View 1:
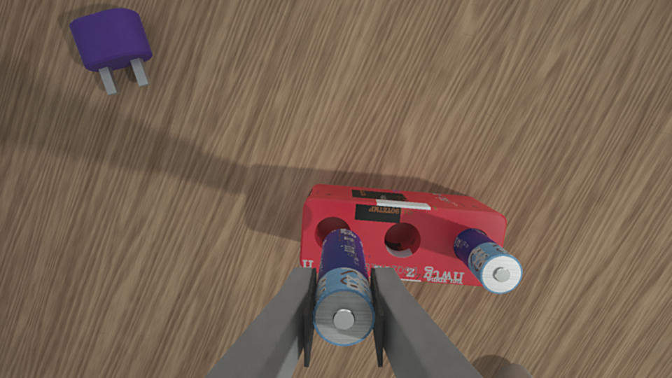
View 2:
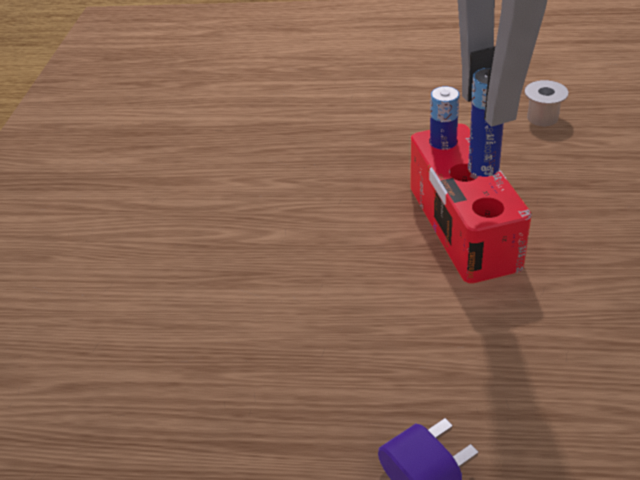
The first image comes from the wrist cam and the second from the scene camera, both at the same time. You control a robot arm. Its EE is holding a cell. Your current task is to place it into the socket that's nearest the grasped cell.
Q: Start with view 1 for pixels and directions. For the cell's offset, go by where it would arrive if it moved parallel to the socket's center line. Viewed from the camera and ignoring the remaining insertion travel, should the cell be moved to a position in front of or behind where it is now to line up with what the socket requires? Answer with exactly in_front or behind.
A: behind
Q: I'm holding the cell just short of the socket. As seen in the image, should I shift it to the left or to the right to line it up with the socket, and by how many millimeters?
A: To the left, 5.8 mm
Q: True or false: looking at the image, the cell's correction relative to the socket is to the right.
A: False
